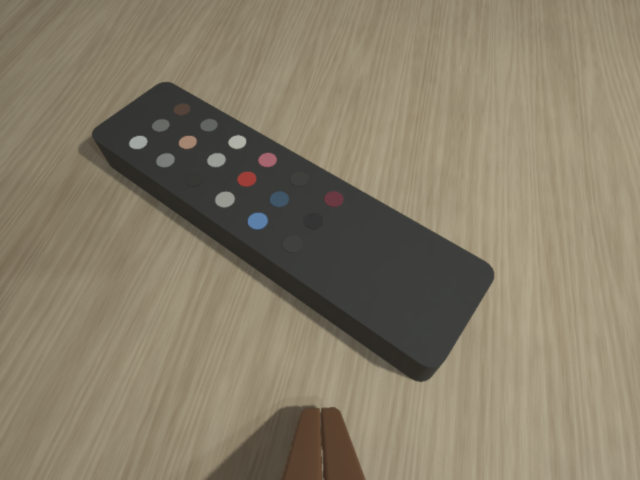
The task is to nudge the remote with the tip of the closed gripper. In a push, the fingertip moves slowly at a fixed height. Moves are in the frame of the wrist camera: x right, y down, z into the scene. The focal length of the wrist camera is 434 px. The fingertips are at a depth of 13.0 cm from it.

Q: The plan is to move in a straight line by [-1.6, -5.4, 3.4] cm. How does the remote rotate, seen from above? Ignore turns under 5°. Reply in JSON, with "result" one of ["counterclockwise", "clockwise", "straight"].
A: {"result": "counterclockwise"}
